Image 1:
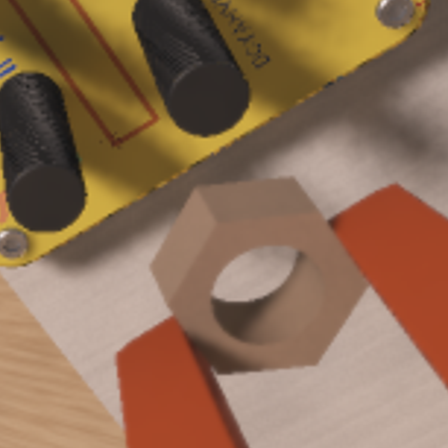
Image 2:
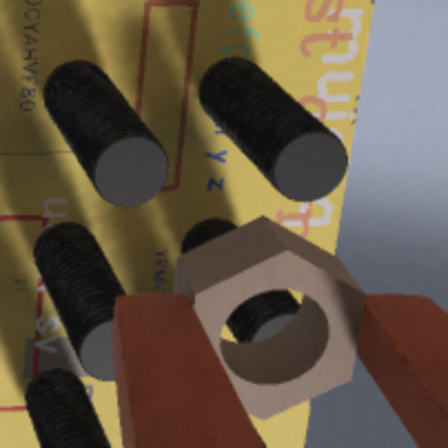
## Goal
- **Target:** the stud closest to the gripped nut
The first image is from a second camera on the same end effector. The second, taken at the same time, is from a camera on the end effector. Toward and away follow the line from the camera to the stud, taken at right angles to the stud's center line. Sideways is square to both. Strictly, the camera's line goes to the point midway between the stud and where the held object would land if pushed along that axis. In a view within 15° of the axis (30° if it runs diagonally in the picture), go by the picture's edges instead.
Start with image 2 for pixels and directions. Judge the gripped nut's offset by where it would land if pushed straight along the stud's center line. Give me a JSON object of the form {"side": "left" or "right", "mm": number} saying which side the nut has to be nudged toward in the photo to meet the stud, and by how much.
{"side": "left", "mm": 3}
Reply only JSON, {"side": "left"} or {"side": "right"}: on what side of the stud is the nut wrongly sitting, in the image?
{"side": "right"}
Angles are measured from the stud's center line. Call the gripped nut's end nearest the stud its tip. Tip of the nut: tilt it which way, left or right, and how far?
3.8° to the left
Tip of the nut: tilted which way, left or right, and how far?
3.8° to the right
